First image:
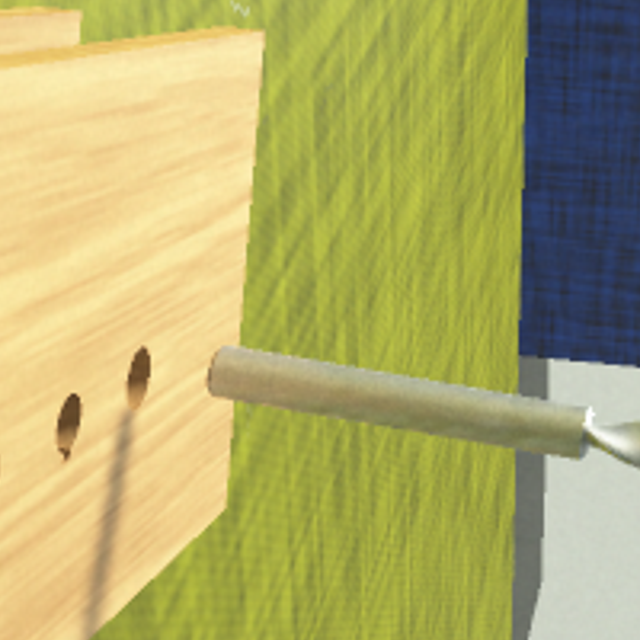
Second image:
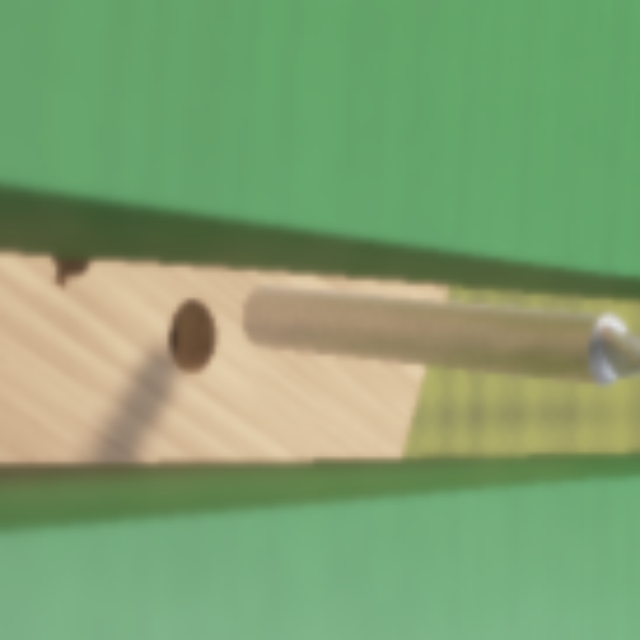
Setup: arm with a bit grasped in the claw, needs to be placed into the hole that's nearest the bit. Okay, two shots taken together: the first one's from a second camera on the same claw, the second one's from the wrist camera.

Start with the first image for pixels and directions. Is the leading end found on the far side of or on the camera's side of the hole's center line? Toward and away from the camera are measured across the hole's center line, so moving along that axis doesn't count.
Camera's side
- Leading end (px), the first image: [214, 370]
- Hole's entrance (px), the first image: [138, 378]
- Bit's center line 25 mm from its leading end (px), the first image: [569, 431]
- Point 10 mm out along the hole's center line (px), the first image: [283, 392]
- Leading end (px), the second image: [258, 315]
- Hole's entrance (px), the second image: [192, 336]
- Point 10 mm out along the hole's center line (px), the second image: [316, 339]
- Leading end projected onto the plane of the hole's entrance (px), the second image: [194, 314]
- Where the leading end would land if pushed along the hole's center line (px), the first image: [137, 362]
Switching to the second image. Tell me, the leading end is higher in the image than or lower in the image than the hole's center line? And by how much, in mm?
Higher, 1.3 mm
